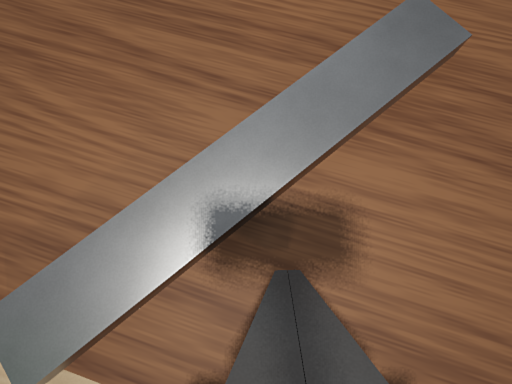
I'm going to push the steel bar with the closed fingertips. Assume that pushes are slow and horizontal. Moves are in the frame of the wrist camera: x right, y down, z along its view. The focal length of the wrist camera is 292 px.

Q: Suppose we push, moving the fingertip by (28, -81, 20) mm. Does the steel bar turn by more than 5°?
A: Yes.

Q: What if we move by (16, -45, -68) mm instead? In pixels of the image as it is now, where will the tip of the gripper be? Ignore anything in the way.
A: (409, 140)

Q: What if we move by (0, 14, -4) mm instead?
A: (288, 312)
